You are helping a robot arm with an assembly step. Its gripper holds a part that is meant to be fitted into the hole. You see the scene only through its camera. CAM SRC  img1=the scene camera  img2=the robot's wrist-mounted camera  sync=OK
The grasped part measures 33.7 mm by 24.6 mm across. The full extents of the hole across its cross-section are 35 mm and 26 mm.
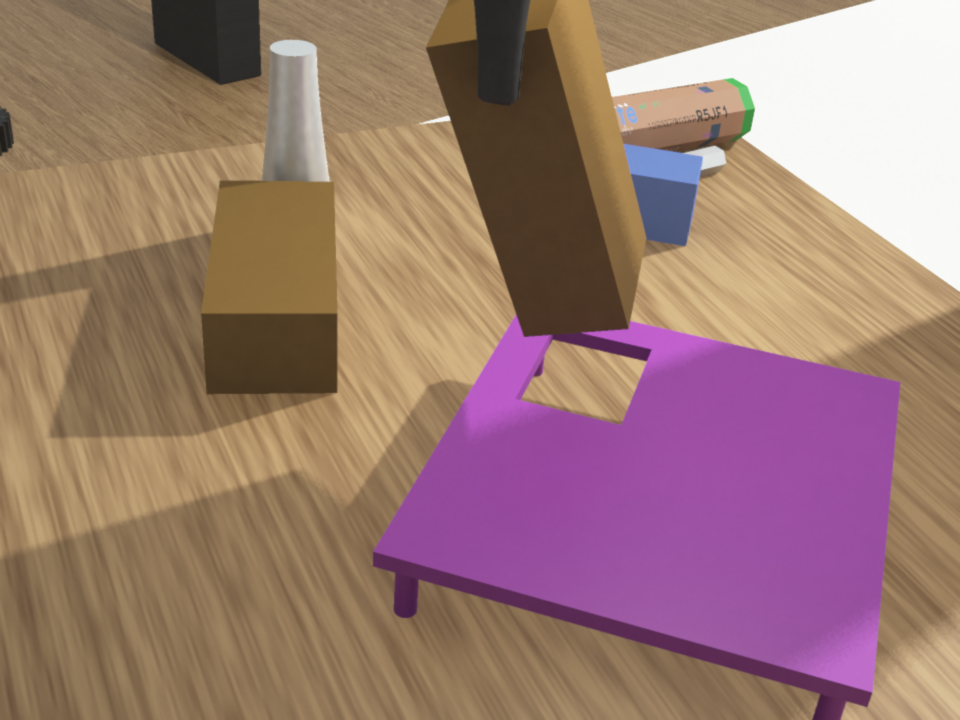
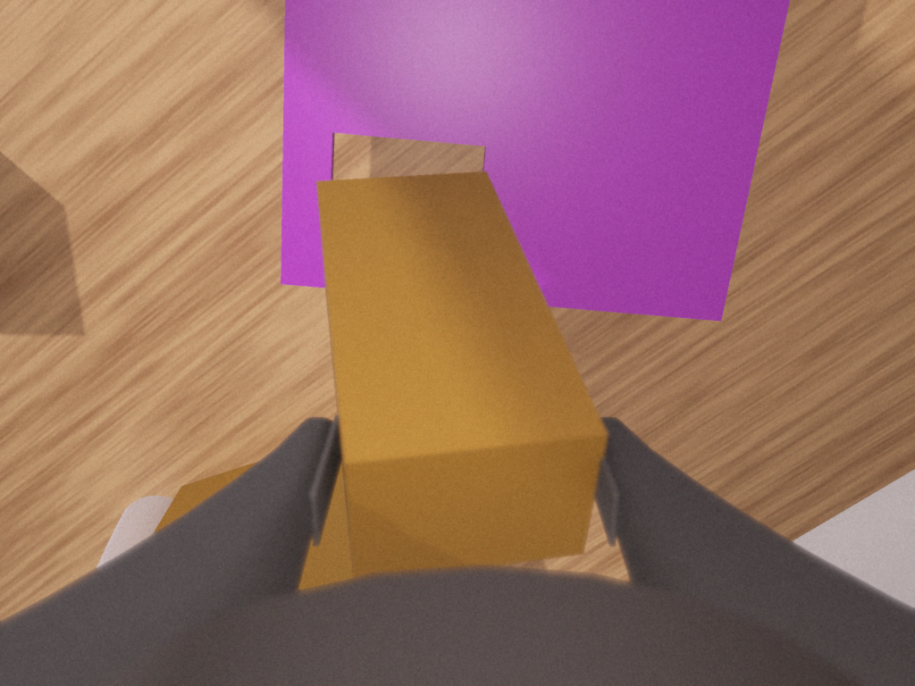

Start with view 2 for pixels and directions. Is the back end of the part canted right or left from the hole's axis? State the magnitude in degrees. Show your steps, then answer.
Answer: Tip at (403, 230)
50 mm back along its center line: (444, 391)
If it were straight, that would be at (384, 305)
The difference has a component of 57.4 px right
At about 6.54 px/mm, that's 57.4 / 6.54 = 8.8 mm
Its back end leans asin(8.8 / 50) = 10° that way, so its tip points left
Answer: 10° right

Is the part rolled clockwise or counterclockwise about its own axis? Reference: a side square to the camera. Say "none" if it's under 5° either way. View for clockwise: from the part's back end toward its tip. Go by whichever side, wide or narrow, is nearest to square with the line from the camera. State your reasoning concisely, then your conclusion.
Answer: Across its tip, its midline runs from (320, 236) to (483, 225)
Square to the camera, that would run from (323, 250) to (482, 210)
So it's rolled about 12° clockwise
Answer: clockwise

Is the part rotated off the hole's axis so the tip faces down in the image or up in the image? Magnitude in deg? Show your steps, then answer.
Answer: Tip at (403, 230)
50 mm back along its center line: (444, 391)
If it were straight, that would be at (384, 305)
The difference has a component of 93.1 px down in the image
At about 6.1 px/mm, that's 93.1 / 6.1 = 15.3 mm
Its back end leans asin(15.3 / 50) = 18° that way, so its tip points up in the image
Answer: 18° up

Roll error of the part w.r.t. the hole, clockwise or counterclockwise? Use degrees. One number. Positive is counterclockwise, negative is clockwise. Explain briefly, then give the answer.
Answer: Across its tip, its midline runs from (320, 236) to (483, 225)
Matched to the hole, that would run from (320, 229) to (482, 231)
So it's rolled about 5° counterclockwise
Answer: 5

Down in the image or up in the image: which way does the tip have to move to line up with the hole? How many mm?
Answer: 2.5 mm up

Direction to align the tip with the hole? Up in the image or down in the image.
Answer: up

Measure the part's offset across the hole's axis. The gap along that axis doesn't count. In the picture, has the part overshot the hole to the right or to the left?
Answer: It has overshot to the right.

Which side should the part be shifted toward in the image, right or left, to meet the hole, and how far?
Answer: Left, 0.8 mm

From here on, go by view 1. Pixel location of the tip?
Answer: (586, 286)

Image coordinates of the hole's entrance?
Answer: (585, 373)

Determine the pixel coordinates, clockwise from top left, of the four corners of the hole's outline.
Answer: (554, 326), (651, 349), (621, 424), (515, 398)

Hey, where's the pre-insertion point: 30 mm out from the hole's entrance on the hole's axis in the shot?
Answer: (600, 267)

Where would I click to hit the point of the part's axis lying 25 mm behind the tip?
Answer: (561, 199)

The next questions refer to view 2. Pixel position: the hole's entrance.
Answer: (405, 196)

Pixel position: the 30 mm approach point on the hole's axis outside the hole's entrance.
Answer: (397, 223)

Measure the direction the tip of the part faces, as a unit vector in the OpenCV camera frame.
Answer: [-0.17, -0.61, 0.77]

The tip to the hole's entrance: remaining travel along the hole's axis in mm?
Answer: 24.9 mm

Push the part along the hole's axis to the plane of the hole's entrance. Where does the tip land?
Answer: (409, 206)

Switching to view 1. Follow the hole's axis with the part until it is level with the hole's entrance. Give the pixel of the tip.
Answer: (575, 373)

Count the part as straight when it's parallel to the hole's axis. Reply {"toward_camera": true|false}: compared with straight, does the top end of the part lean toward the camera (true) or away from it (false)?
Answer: {"toward_camera": true}

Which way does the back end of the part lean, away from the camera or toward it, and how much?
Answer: Toward the camera, 9 degrees.
